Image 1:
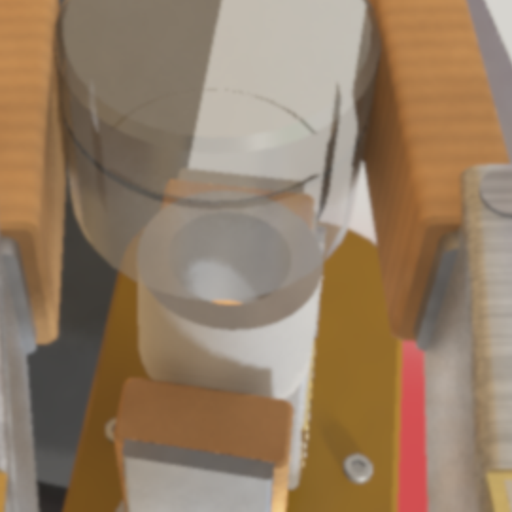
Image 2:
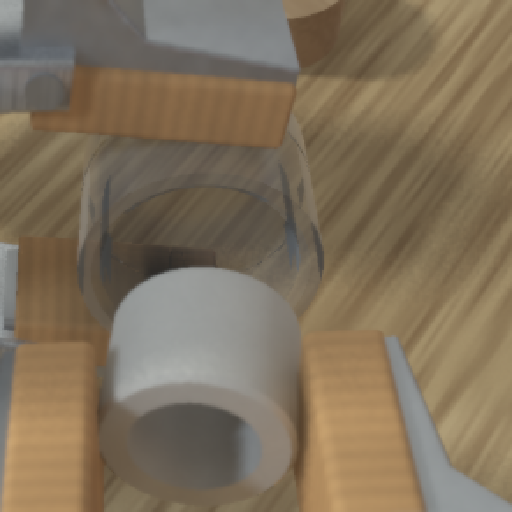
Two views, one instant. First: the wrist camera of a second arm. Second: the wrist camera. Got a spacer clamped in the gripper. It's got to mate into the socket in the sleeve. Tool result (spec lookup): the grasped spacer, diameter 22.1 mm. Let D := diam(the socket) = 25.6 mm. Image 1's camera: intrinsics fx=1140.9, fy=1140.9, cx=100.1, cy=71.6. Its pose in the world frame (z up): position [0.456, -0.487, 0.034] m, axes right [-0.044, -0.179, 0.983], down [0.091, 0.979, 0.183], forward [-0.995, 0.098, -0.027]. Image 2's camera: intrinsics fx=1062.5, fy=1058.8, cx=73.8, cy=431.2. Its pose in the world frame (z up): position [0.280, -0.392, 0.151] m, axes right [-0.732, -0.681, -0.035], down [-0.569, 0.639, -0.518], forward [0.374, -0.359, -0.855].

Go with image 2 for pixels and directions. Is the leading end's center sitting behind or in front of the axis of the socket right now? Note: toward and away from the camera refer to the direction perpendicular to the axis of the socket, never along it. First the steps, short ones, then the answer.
Image 2: leading end at [205, 338], socket at [199, 274]
Image 1: leading end at [229, 256], socket at [212, 180]
Let g be the gap along the axis, d the offset away from image 2's camera, and s the offset to the right in image 2
s ≈ 0.3 mm
In image 2 it looks 7.6 mm out along the axis: 0.66 g + 0.75 d = 7.6
In image 1 it looks 2.3 mm across the axis (right is positive): -0.98 d + 0.17 s = 2.3
Solving: g = 14.1 mm, d = -2.3 mm
Answer: In front
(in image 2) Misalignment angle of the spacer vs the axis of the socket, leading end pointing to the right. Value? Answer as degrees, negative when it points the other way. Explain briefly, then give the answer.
Leading end at [205, 338]
10 mm back along its center line: [198, 401]
If it were straight, that would be at [209, 401]
The difference has a component of 10.5 px to the left
At about 9.0 px/mm, that's 10.5 / 9.0 = 1.2 mm
Its rear end leans asin(1.2 / 10) = 7° that way, so its leading end points to the right
Answer: 7
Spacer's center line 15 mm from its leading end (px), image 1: [224, 335]
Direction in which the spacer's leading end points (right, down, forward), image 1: [-0.03, -0.78, -0.63]
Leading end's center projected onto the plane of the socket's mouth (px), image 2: [200, 260]
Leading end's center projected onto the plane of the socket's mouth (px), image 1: [232, 181]
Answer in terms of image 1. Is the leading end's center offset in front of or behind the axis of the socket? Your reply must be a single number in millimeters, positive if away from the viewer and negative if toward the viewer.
-0.1
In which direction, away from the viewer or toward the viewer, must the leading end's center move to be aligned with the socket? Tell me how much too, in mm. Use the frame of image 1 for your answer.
Away, 0.1 mm
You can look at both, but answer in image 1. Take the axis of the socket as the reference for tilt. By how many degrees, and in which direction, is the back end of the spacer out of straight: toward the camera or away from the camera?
7°, toward the camera
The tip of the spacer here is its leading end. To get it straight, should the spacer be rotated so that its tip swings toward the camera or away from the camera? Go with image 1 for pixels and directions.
Toward the camera
